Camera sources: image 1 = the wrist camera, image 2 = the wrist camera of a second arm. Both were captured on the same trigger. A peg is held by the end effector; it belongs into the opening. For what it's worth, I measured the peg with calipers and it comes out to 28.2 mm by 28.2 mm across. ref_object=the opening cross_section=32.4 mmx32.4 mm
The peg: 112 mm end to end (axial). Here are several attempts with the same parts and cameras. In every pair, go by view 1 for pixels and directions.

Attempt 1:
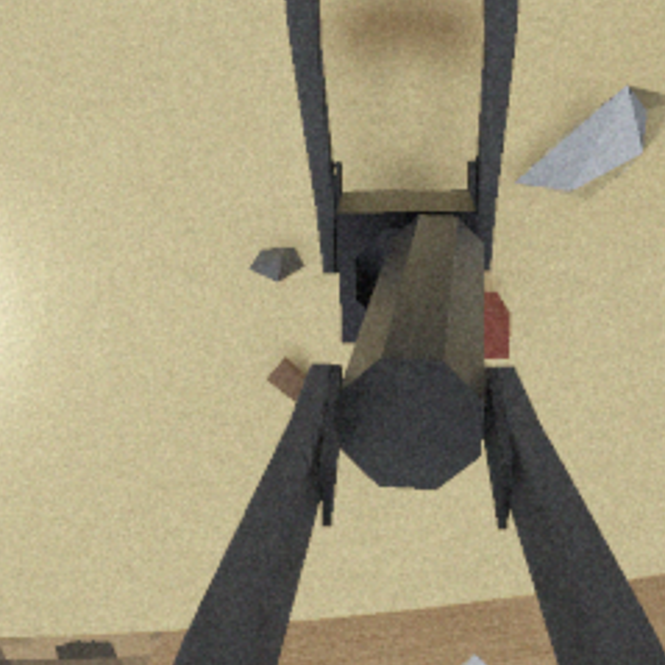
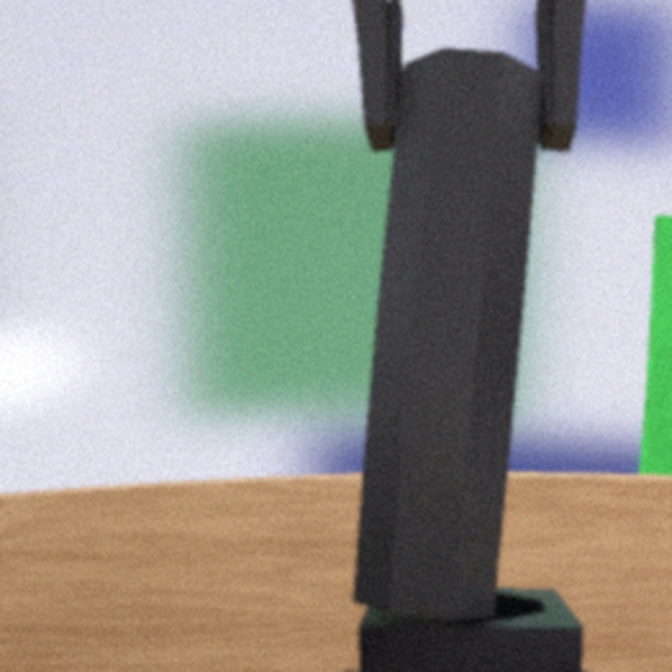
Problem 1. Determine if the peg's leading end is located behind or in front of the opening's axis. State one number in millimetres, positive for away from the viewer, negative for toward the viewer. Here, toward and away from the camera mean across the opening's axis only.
-5.5
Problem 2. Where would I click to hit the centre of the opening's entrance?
x=407, y=278

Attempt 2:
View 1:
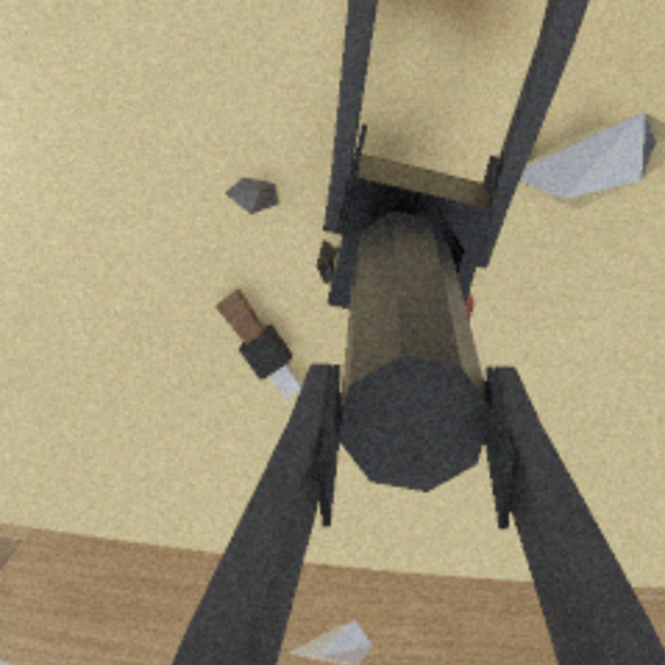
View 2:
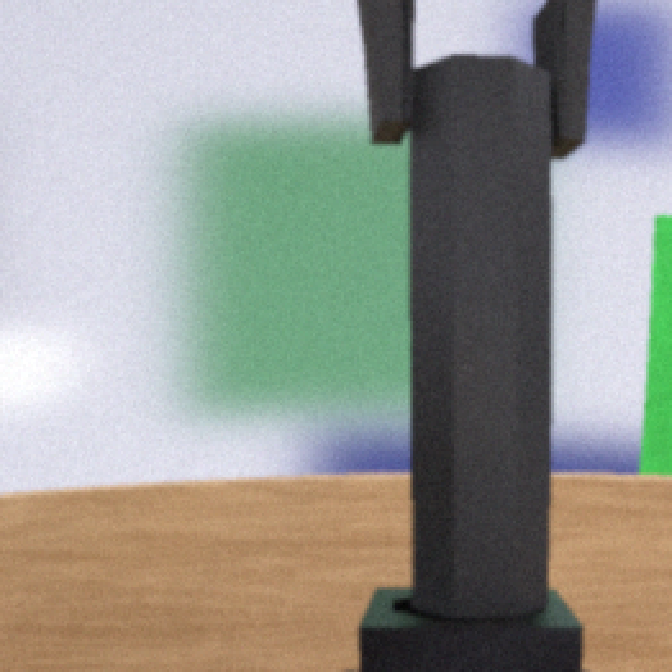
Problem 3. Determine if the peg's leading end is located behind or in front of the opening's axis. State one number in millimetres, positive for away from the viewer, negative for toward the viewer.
-0.5
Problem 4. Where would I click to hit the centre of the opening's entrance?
x=408, y=258

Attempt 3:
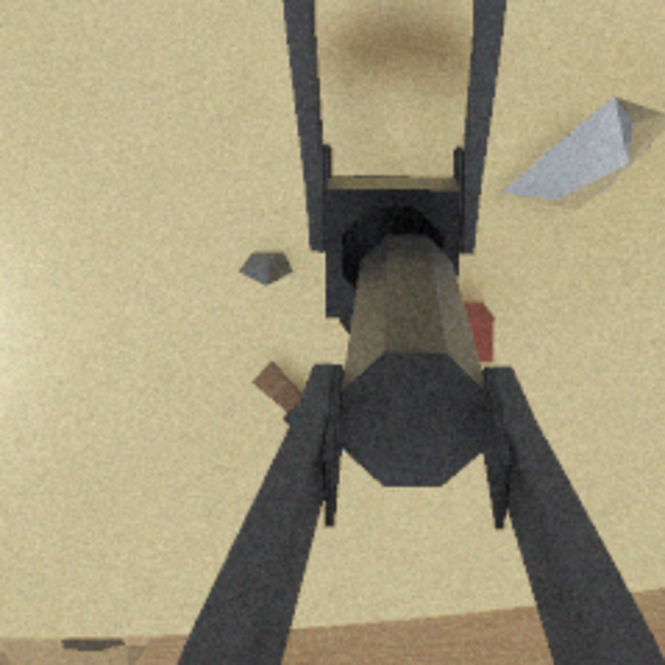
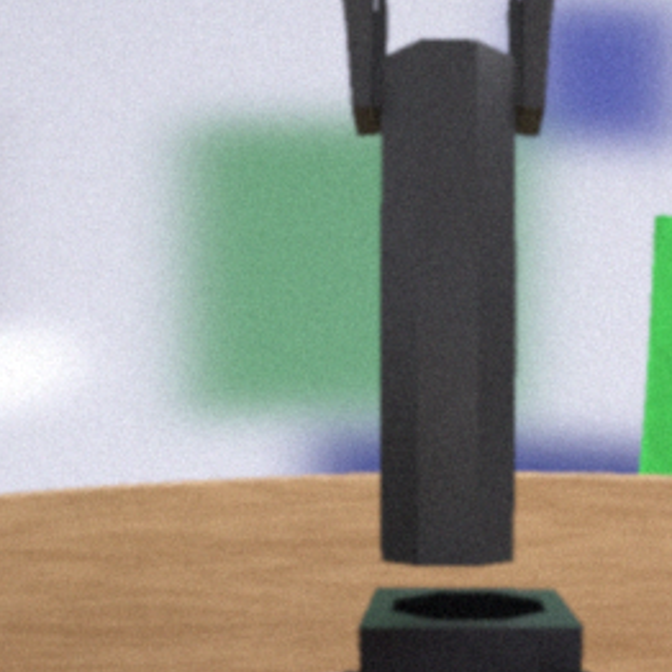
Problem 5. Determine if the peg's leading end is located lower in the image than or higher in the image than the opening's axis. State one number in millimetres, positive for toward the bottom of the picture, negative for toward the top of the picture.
5.5
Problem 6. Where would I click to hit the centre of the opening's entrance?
x=392, y=255

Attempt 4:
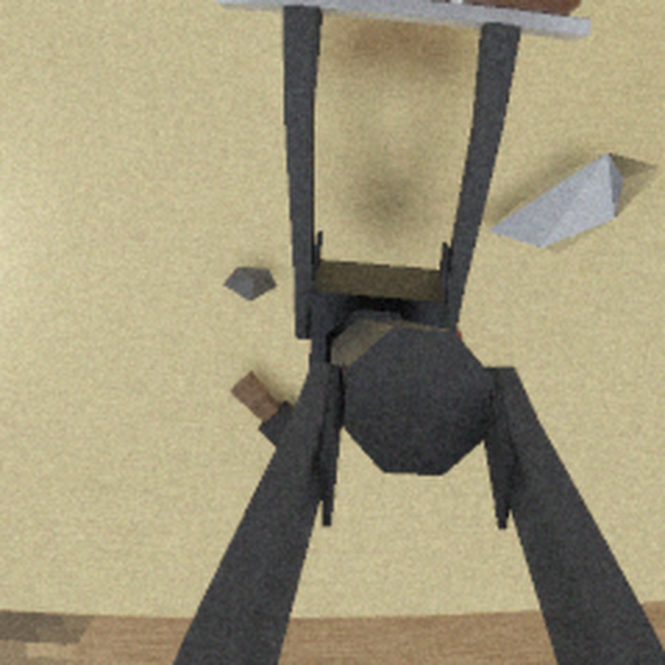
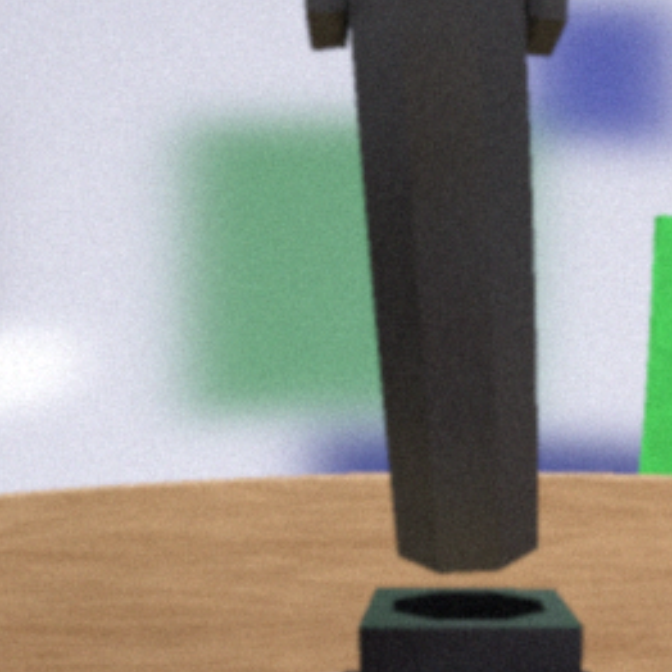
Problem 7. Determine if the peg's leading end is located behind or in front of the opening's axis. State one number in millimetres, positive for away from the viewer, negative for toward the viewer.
-4.6
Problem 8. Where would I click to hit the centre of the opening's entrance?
x=373, y=356

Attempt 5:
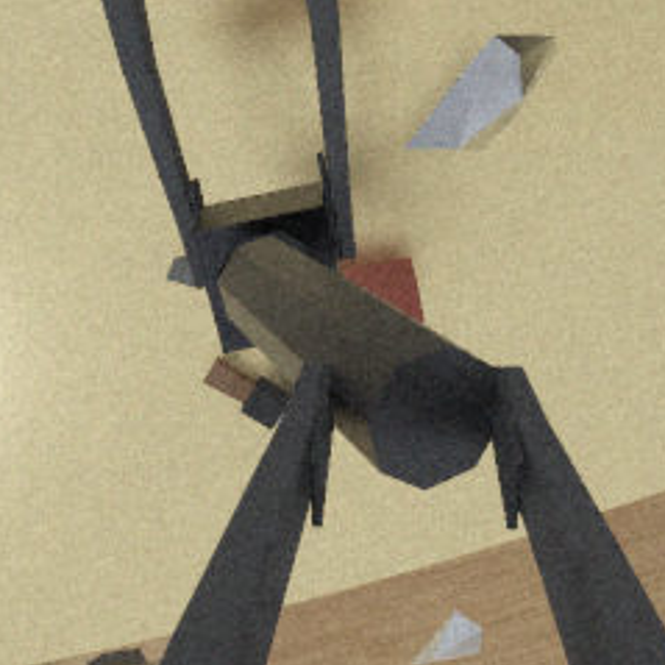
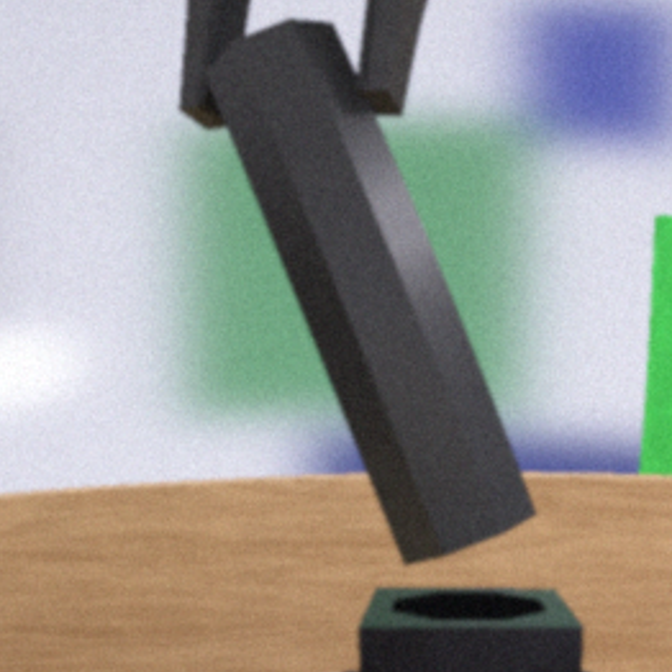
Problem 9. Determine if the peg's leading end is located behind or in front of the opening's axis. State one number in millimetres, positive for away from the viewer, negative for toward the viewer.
-4.4
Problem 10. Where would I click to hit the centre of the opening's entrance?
x=271, y=281

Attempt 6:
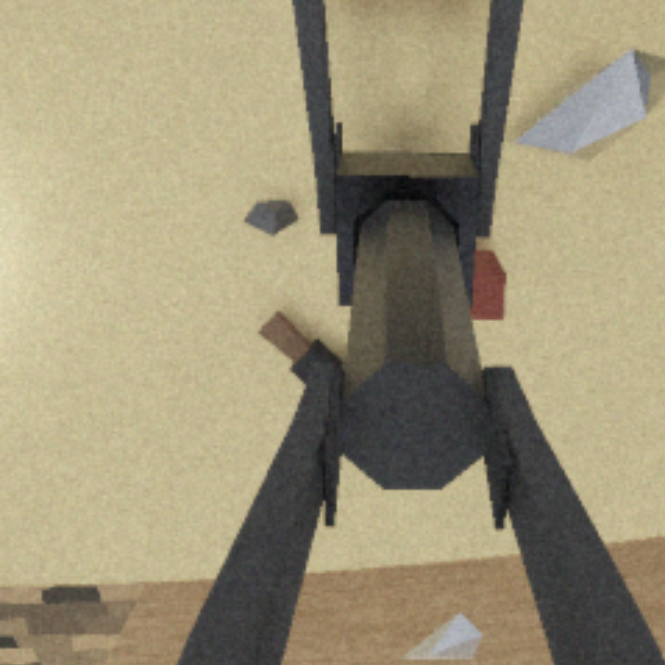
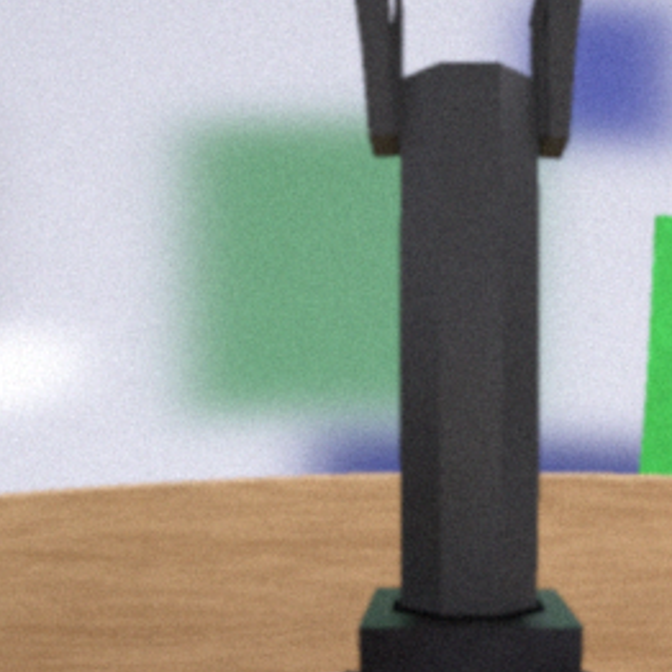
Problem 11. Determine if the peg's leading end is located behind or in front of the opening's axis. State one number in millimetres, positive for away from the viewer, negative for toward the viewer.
0.0
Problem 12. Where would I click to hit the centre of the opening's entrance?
x=406, y=243
